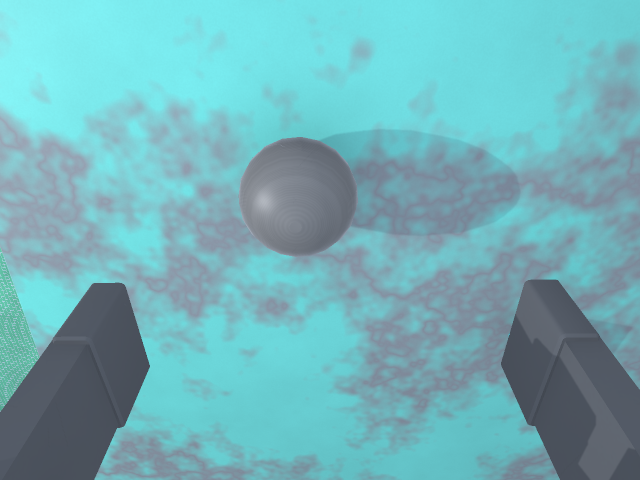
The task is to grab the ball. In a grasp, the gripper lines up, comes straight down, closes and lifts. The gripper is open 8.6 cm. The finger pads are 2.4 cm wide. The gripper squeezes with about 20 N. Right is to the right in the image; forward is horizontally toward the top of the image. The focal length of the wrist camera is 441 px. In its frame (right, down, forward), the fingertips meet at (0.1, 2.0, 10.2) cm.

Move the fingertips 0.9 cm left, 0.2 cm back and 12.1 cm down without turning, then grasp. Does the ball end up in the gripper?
Yes.

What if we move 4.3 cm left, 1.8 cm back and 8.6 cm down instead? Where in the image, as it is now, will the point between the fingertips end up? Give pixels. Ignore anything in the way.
(219, 215)

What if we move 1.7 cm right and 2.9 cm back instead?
(387, 406)
